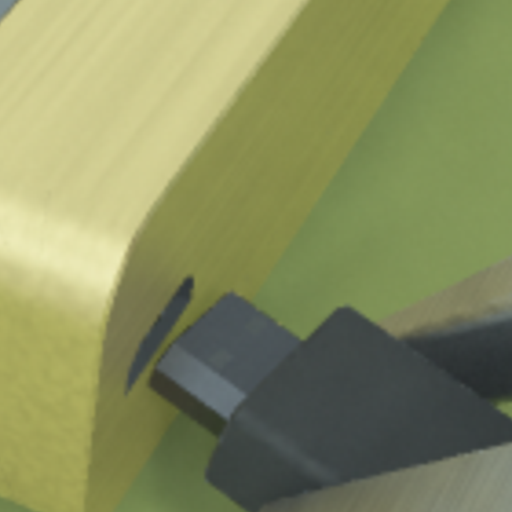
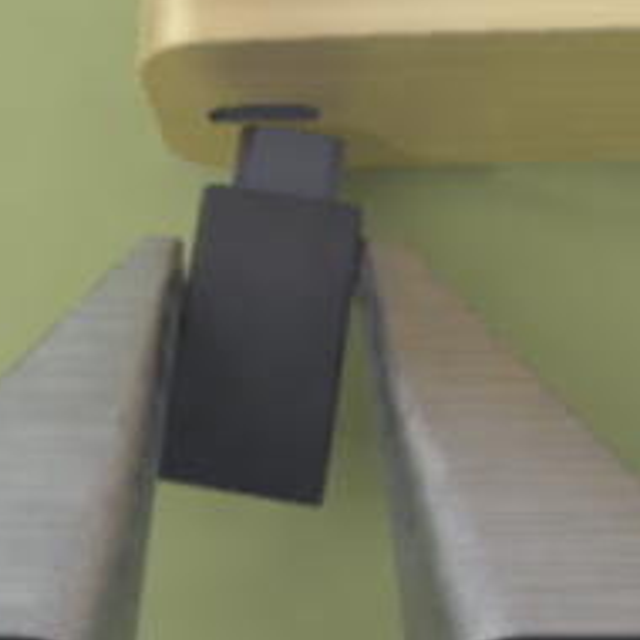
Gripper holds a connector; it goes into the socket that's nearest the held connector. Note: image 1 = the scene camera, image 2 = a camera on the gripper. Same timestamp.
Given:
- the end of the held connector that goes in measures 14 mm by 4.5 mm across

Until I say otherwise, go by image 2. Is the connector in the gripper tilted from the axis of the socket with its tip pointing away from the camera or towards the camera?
towards

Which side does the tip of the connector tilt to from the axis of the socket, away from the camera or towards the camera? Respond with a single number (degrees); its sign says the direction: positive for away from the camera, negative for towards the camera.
-11

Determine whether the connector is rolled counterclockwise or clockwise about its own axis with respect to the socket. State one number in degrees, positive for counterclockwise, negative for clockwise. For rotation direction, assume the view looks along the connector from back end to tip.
-3

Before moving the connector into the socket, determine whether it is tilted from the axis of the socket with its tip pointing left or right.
right

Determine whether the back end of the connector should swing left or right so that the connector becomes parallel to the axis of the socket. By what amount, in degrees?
right, 9°

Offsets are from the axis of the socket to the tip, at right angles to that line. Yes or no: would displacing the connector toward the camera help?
Yes

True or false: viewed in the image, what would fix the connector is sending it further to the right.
False

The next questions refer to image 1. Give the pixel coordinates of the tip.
[193, 331]

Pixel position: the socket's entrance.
[161, 328]

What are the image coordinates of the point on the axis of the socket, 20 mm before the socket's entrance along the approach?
[368, 411]

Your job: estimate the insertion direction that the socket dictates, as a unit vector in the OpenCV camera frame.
[-0.86, -0.33, 0.38]

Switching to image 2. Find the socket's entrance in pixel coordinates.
[263, 113]

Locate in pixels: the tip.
[294, 133]

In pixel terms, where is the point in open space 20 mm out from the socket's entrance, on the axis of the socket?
[262, 261]

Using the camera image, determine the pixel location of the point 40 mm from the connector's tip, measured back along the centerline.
[244, 448]

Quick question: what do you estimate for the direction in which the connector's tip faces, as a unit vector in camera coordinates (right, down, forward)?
[0.16, -0.96, 0.23]

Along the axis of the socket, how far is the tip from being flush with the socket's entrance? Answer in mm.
2 mm

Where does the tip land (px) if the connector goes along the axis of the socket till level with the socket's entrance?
[294, 121]

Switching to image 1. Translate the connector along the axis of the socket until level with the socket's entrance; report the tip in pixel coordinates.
[176, 324]
